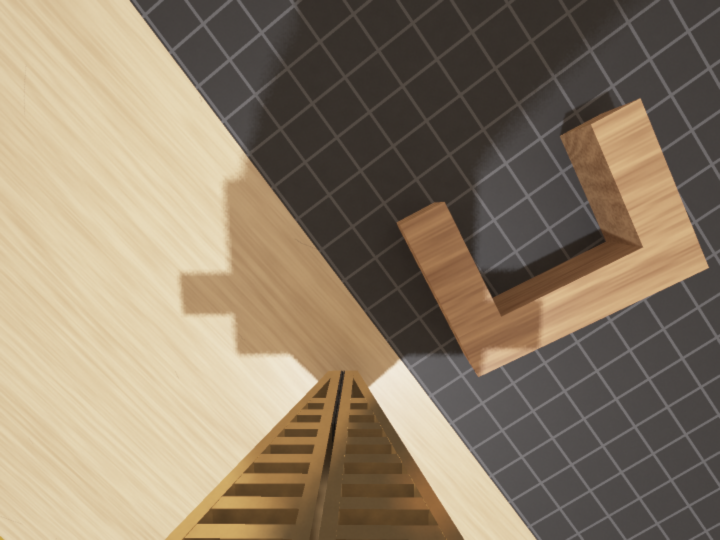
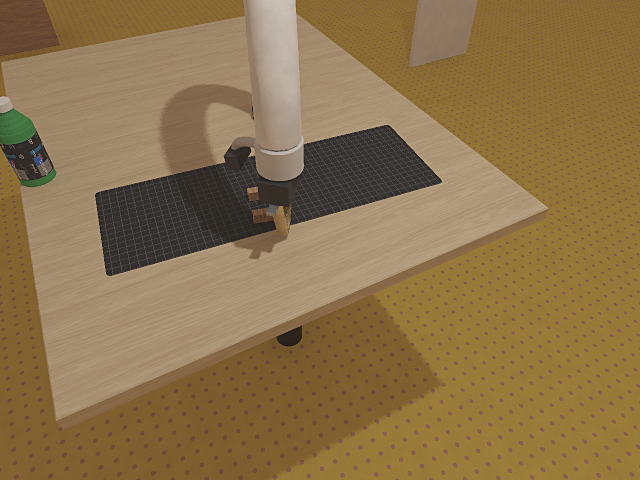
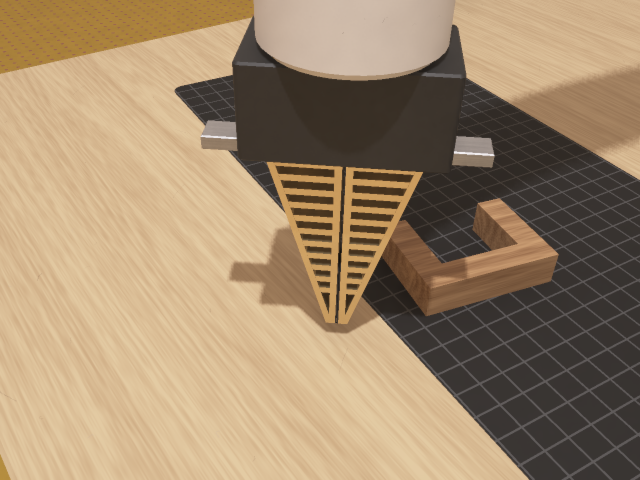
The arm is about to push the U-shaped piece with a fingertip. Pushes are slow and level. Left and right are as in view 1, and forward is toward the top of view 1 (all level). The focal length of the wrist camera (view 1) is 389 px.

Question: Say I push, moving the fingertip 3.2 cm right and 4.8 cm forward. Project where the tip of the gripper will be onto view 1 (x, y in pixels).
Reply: [442, 252]

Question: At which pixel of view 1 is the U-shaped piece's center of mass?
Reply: [548, 259]

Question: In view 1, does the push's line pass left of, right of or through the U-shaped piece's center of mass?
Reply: Left of it

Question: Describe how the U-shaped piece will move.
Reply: It slides, and turns clockwise by about 15° (seen from above).

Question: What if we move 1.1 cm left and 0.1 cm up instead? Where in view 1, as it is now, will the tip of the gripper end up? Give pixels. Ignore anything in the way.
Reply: [309, 394]

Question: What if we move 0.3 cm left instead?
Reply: [334, 393]

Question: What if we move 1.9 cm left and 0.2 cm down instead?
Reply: [289, 390]

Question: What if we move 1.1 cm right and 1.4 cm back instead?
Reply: [375, 433]
